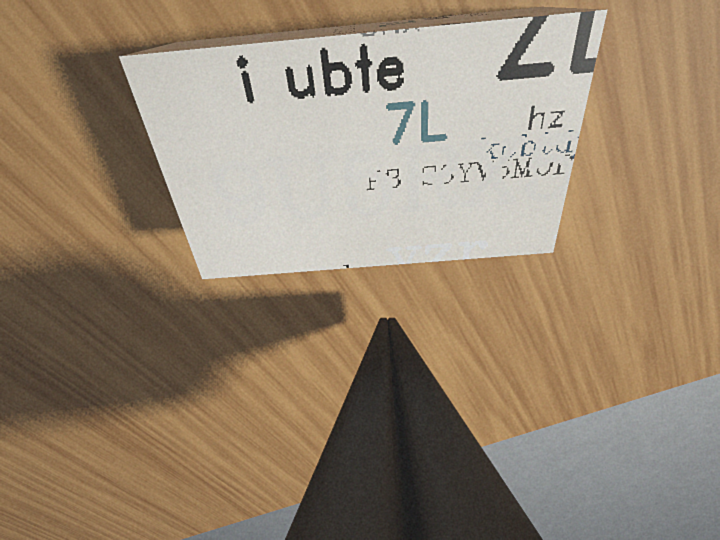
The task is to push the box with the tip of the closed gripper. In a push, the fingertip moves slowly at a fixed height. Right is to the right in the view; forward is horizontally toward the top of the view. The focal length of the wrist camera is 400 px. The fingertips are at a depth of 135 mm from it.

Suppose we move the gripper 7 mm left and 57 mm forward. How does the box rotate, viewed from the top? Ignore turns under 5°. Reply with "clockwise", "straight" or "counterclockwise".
straight
